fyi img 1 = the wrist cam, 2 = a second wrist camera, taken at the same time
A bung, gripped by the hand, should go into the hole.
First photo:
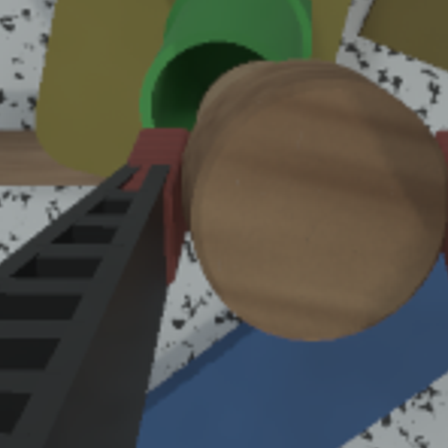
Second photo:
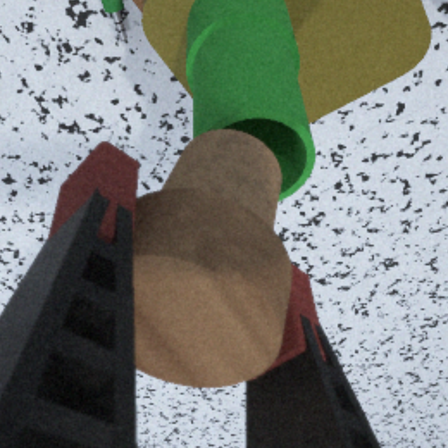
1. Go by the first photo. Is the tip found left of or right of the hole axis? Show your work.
Tip at (262, 127), hole at (219, 108)
Gap along the axis ≈ 10.3 mm
Pushed straight in, it lands at (265, 105)
Its miss has a component of 44.4 px right
Scale that way ≈ 5.85 px/mm
Offset = 44.4 / 5.85 = 7.6 mm
So: right
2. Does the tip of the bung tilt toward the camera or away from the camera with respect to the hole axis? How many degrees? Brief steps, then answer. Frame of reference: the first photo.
Tip at (262, 127)
30 mm back along its center line: (305, 185)
If it were straight, that would be at (251, 211)
The difference has a component of 33.2 px toward the camera
At about 7.16 px/mm, that's 33.2 / 7.16 = 4.6 mm
Its back end leans asin(4.6 / 30) = 9° that way, so its tip points away from the camera
So: away, 9 deg
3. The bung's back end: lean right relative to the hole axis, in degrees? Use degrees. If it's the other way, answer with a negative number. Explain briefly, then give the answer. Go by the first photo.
Tip at (262, 127)
30 mm back along its center line: (305, 185)
If it were straight, that would be at (251, 211)
The difference has a component of 47.6 px right
At about 7.68 px/mm, that's 47.6 / 7.68 = 6.2 mm
Its back end leans asin(6.2 / 30) = 12° that way, so its tip points left
So: 12
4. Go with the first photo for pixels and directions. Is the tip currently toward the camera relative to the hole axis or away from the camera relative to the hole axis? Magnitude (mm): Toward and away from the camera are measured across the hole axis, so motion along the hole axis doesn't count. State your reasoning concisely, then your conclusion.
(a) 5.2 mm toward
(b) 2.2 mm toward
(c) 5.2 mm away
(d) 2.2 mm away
The first photo: tip at (262, 127), hole at (219, 108)
The second photo: tip at (229, 175), hole at (253, 162)
Let g be the gap along the axis, d the offset away from the first photo's camera, and s the offset to the right in the first photo
s ≈ 7.6 mm
In the first photo it looks 1.1 mm out along the axis: 0.35 g + 0.93 d - 0.06 s = 1.1
In the second photo it looks 1.9 mm out along the axis: 0.63 g - 0.35 d - 0.7 s = 1.9
Solving: g = 10.2 mm, d = -2.2 mm
So: b
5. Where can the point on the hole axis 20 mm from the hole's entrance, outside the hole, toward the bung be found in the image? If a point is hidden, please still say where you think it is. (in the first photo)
(207, 154)
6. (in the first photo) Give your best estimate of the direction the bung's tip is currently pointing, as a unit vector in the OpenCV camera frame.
[-0.19, -0.11, 0.98]
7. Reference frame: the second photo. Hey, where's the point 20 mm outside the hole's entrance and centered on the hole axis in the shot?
(261, 225)
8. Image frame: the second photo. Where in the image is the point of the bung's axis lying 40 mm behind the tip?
(176, 322)
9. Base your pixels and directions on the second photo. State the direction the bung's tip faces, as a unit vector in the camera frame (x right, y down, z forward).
[0.25, -0.65, 0.71]
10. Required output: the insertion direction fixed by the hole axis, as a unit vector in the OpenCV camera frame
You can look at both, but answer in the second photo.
[0.01, -0.73, 0.69]
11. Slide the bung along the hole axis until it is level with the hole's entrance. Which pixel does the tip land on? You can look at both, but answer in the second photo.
(227, 145)
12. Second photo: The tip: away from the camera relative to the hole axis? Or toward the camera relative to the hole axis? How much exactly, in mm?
toward, 5.7 mm
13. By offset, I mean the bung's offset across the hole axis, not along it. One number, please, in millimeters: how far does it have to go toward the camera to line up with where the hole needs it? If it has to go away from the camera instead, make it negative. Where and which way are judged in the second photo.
-5.7 mm
